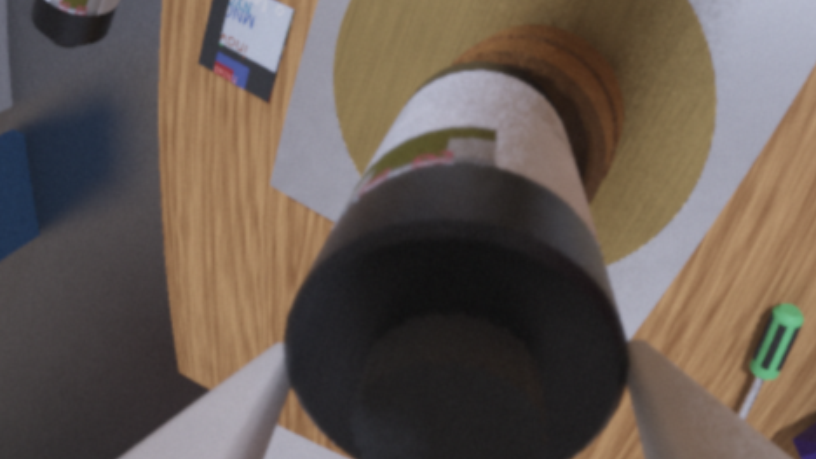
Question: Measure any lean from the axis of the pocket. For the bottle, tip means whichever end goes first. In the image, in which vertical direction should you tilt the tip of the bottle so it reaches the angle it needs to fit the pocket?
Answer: Up
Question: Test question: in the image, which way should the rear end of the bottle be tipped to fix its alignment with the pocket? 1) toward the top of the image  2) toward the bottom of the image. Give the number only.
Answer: 2
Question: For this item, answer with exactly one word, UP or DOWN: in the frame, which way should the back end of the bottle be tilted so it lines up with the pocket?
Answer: DOWN
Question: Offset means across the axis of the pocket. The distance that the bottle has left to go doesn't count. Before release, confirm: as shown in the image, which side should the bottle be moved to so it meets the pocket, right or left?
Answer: Right
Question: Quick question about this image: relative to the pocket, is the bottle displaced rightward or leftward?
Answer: It's displaced leftward.
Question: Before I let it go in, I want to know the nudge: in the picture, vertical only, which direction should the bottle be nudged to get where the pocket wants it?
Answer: Down
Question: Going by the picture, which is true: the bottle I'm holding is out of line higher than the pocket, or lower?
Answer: higher
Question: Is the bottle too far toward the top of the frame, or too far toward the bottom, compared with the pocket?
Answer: Too far toward the top
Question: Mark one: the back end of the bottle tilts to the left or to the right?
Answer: right
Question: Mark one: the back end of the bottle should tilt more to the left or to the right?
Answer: left
